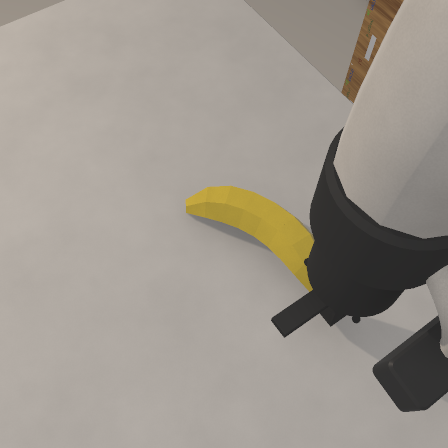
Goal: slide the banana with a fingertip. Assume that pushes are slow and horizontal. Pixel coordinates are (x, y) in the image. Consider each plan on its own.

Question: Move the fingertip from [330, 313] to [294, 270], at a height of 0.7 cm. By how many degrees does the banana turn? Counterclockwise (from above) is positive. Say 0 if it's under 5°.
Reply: 0

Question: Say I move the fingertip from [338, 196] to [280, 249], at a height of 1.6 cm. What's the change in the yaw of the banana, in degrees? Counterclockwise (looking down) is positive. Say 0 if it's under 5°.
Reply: -30

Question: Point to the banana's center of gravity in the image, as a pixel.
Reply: [262, 225]
